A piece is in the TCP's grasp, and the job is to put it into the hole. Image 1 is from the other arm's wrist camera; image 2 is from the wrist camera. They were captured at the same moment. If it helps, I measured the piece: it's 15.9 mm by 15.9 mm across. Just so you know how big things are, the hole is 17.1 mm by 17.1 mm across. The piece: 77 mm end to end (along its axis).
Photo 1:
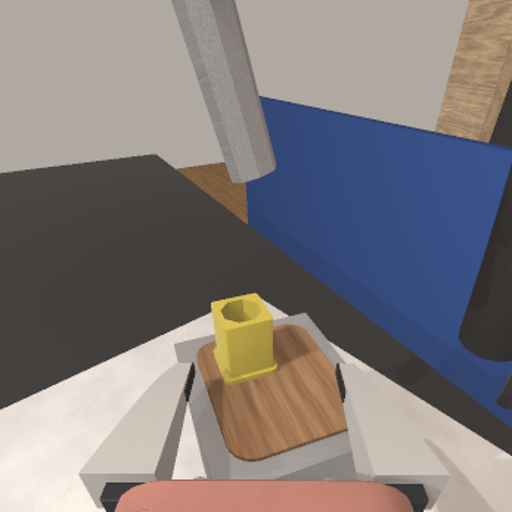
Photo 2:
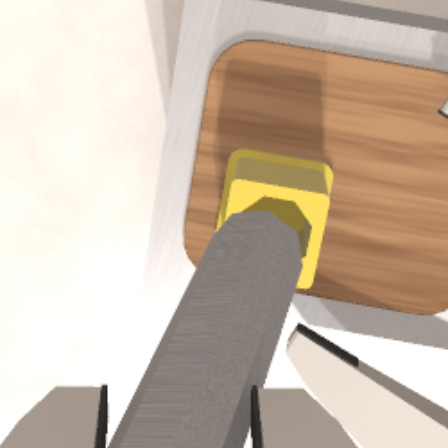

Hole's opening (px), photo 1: (241, 310)
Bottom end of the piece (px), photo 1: (254, 173)
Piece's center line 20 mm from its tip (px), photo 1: (235, 108)
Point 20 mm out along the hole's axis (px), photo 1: (238, 269)
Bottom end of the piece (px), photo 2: (256, 252)
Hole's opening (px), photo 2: (272, 234)
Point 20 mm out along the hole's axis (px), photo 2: (271, 257)
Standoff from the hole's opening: 53.6 mm
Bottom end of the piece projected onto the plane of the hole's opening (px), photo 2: (262, 191)
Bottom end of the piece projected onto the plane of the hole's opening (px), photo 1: (258, 301)
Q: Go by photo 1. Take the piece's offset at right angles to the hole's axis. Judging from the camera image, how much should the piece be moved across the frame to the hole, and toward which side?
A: 7.9 mm toward the left
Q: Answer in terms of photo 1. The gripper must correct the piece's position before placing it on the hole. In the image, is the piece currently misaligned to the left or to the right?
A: To the right
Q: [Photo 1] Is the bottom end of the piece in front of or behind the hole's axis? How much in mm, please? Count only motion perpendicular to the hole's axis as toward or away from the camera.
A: 6.8 mm behind
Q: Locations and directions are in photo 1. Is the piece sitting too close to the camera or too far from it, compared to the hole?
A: Too far
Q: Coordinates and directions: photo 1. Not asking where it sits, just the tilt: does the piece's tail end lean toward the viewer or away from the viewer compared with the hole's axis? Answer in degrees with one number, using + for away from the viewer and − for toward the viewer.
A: +3
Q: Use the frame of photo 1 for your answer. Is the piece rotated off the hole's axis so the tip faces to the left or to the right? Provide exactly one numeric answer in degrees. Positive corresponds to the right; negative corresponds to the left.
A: +16
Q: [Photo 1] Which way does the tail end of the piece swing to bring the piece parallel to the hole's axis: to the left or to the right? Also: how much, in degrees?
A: 16° right
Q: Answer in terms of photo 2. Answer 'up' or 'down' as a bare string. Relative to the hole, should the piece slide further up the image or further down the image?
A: down
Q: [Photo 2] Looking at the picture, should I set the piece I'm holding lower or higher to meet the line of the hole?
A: lower
